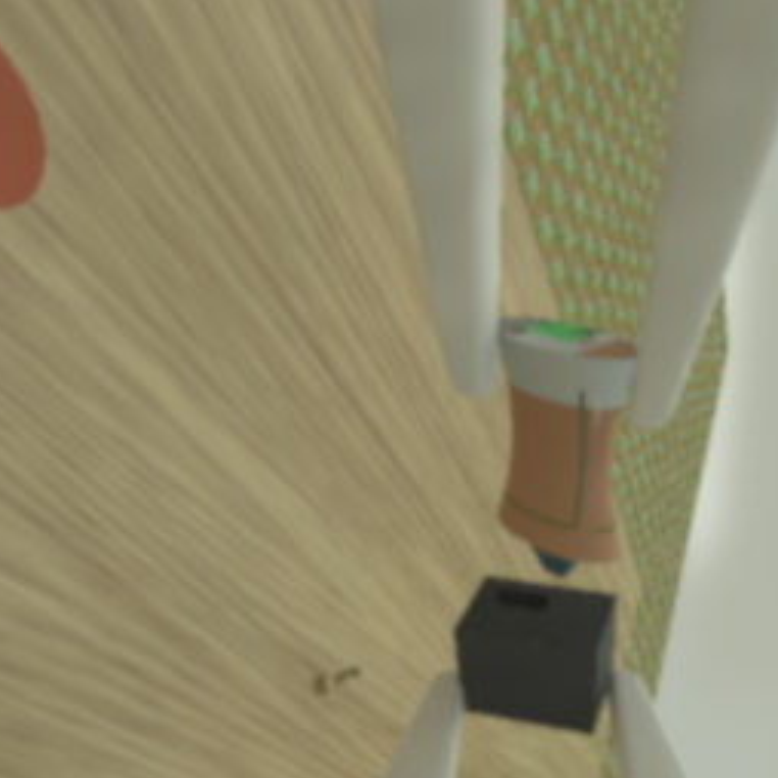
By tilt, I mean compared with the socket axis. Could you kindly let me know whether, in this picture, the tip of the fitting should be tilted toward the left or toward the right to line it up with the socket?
The tip should be tilted toward the right.

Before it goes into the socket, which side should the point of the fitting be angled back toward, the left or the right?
It should be angled back toward the right.

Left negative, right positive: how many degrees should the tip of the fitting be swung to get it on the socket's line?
2°

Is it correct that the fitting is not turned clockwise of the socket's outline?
No

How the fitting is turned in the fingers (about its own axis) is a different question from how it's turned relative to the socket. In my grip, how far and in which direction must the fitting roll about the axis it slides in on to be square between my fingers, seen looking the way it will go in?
27° counterclockwise

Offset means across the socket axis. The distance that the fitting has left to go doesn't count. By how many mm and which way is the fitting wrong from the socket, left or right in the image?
6.1 mm right

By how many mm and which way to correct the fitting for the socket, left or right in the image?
6.1 mm left

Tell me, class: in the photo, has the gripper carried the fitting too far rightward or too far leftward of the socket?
It has carried it too far rightward.

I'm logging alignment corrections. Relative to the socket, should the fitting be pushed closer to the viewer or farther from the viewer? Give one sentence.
It should be pushed farther from the viewer.

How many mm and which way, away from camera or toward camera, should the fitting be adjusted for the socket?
5.2 mm away from the camera.
